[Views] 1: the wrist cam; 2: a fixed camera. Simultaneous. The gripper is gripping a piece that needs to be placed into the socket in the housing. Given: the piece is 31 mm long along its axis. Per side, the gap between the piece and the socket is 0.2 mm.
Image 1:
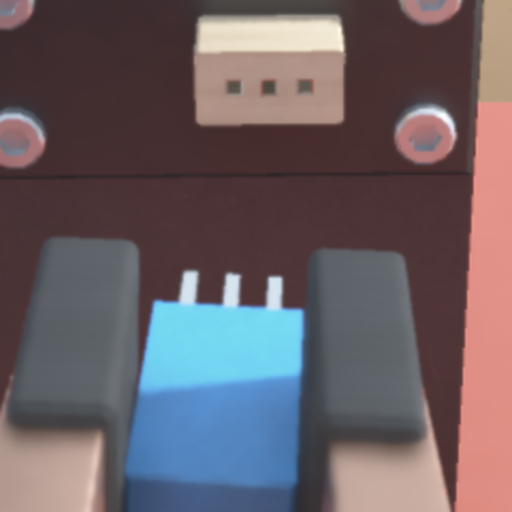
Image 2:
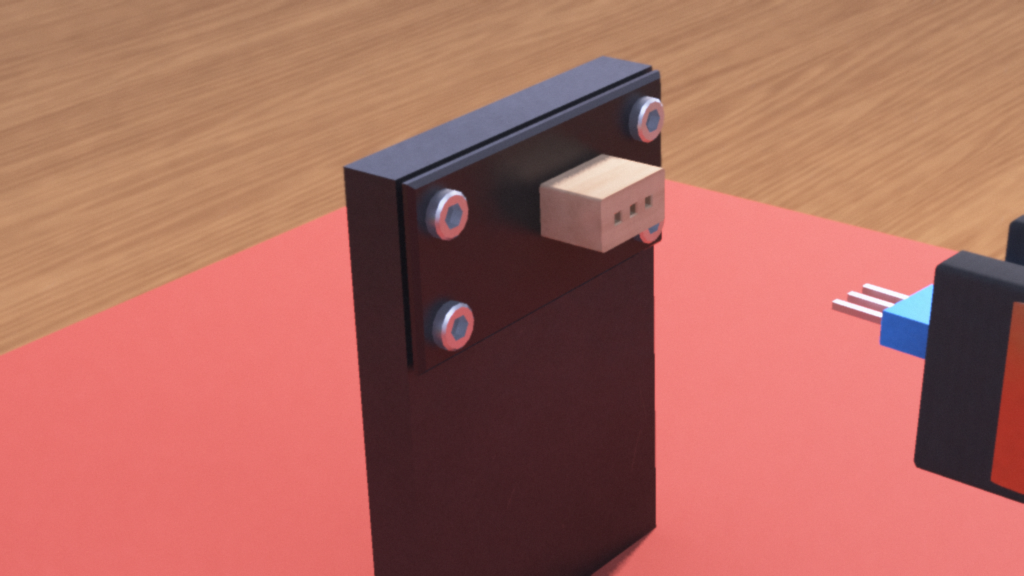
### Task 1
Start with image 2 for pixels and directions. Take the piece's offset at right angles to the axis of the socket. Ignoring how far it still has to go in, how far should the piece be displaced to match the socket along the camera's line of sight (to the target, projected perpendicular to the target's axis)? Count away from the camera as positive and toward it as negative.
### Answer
+1 mm

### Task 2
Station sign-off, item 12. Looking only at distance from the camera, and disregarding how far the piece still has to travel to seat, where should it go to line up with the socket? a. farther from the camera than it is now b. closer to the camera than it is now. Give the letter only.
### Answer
a

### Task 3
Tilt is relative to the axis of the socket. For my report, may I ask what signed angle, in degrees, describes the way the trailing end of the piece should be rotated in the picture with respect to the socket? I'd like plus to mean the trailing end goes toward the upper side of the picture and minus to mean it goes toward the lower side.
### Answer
+2°

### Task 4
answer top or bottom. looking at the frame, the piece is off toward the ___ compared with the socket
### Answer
bottom

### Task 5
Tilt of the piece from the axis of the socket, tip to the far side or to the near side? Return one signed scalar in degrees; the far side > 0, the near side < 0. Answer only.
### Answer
1
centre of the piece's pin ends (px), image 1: (233, 280)
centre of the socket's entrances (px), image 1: (269, 87)
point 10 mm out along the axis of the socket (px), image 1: (269, 127)
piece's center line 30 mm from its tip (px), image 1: (209, 499)
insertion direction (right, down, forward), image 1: [0.02, -0.50, 0.86]
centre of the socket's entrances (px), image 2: (633, 209)
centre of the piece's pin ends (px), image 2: (849, 296)
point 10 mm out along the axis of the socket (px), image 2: (695, 225)
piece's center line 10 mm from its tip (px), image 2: (920, 318)
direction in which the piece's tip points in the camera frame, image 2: [-0.76, -0.26, 0.60]
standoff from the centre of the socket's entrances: 35 mm
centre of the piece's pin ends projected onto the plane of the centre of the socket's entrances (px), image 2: (620, 236)
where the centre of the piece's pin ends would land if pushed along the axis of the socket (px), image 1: (238, 115)

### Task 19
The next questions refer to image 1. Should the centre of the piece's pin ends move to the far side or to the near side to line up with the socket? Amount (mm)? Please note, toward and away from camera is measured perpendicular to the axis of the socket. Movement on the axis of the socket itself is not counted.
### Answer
near side, 3 mm

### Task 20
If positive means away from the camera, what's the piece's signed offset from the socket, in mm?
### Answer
+3 mm
